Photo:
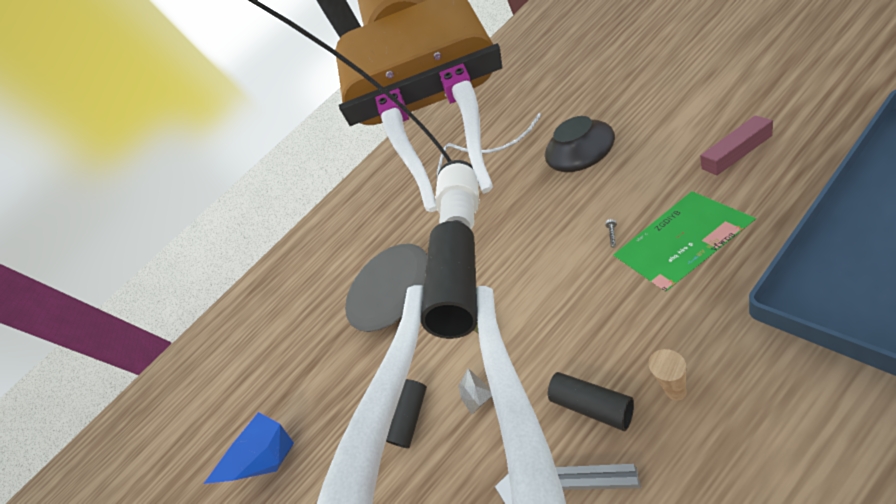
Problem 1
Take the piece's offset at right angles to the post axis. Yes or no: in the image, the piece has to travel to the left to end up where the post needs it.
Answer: No
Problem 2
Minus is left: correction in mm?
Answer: 2.2 mm
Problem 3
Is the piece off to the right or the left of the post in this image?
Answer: The left
